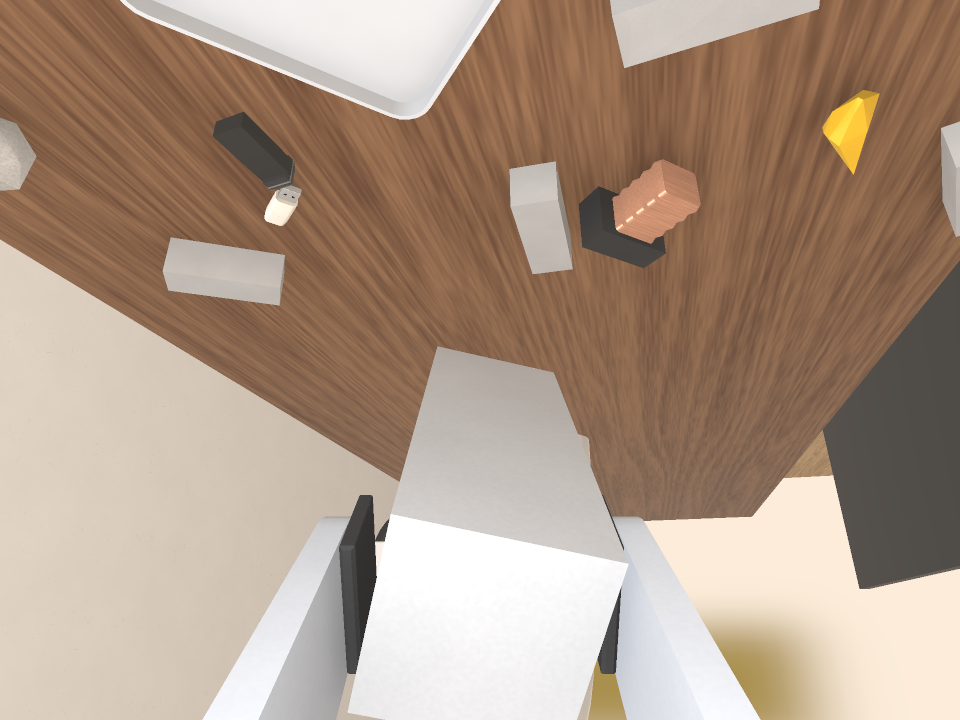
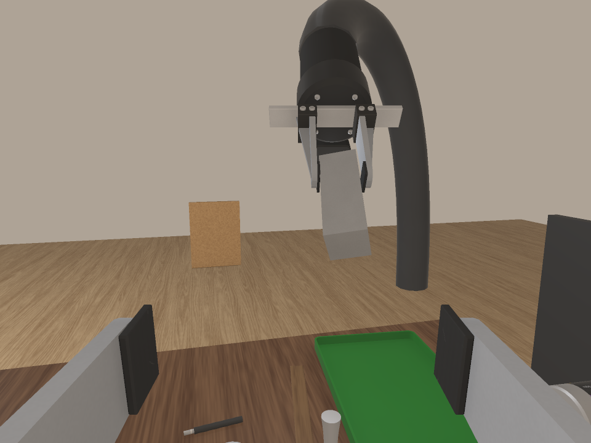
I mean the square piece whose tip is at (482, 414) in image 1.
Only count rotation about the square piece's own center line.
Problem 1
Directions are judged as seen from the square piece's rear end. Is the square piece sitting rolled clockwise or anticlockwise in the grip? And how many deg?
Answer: 13 degrees clockwise
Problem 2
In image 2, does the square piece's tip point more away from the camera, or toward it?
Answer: Toward
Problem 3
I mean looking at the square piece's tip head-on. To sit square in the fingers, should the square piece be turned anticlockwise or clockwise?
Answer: Clockwise
